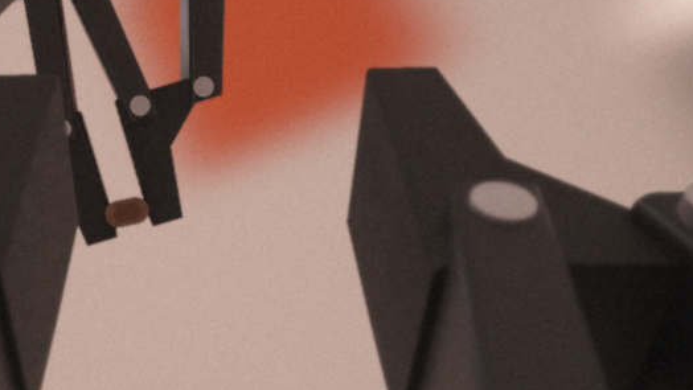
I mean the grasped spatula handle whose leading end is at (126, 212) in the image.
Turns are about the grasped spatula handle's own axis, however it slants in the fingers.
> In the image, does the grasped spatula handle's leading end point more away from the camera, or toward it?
toward
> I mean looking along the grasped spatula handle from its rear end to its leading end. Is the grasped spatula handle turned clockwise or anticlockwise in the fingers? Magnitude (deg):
anticlockwise, 5°
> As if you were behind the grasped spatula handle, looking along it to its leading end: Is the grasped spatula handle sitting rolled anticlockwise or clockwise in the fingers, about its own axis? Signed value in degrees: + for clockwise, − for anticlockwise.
-5
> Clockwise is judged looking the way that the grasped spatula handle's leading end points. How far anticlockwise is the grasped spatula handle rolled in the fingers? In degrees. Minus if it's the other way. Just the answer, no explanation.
5
